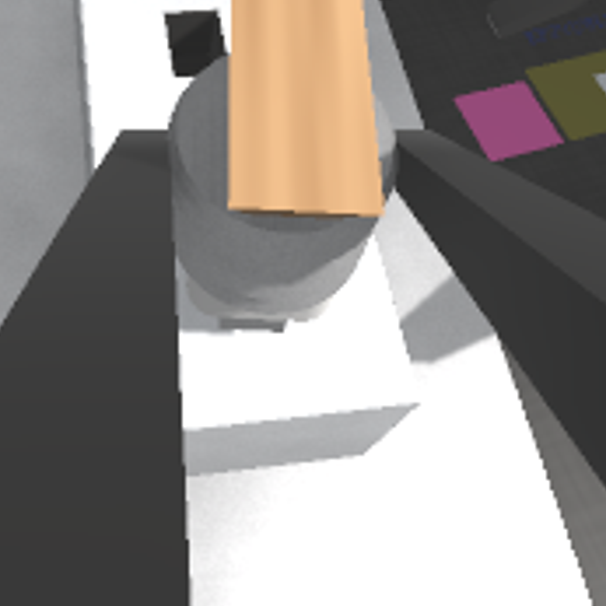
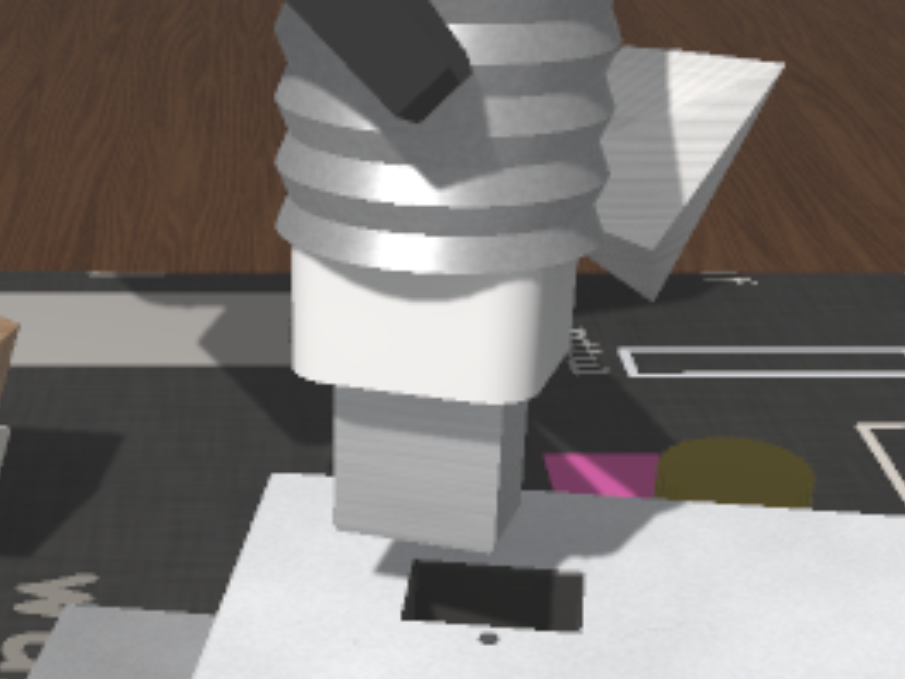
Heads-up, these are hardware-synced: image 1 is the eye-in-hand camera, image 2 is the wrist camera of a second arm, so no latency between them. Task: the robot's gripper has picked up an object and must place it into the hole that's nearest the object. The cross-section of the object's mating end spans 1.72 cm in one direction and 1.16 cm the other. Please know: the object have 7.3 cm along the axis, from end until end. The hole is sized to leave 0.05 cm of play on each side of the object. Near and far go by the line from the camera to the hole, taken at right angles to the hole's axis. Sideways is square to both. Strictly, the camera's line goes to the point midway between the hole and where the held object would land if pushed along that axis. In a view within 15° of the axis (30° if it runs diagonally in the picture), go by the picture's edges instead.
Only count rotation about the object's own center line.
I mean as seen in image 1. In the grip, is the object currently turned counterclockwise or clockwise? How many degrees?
Clockwise, 3°

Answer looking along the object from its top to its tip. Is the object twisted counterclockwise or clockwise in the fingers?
Clockwise

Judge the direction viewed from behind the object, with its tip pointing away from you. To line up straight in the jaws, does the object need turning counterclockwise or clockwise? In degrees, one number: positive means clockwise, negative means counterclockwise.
-3
